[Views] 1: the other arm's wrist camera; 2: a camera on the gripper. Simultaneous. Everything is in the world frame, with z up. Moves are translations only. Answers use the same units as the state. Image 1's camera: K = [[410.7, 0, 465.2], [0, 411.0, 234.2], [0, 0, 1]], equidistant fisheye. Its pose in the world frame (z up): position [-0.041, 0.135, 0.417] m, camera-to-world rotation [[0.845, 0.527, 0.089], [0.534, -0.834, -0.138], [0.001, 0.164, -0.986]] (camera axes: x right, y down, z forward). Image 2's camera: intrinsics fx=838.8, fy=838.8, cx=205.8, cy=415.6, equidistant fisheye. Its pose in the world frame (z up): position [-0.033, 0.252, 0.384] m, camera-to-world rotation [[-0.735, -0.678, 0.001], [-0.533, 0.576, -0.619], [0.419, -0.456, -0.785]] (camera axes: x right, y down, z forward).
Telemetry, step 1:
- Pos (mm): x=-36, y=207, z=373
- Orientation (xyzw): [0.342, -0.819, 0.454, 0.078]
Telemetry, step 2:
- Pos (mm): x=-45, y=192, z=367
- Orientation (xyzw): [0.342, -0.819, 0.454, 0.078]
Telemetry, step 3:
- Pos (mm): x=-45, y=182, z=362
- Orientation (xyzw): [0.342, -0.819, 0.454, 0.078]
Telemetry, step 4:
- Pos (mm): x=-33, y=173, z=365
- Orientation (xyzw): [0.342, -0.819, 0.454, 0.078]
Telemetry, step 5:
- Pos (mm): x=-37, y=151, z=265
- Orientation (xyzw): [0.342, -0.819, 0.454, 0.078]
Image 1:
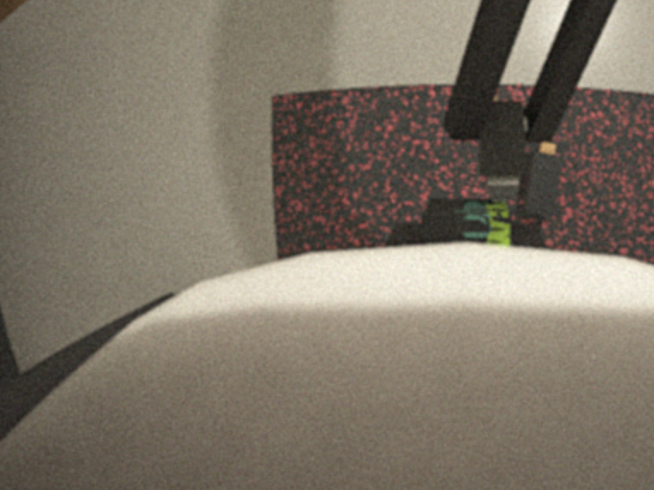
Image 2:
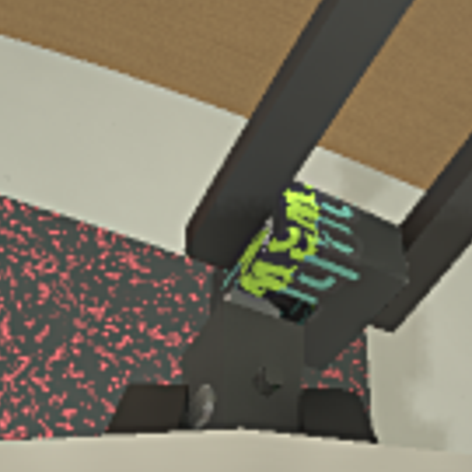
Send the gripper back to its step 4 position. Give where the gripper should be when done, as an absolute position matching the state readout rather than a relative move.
x=-33, y=173, z=365
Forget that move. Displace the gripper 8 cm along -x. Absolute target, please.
x=-117, y=151, z=265
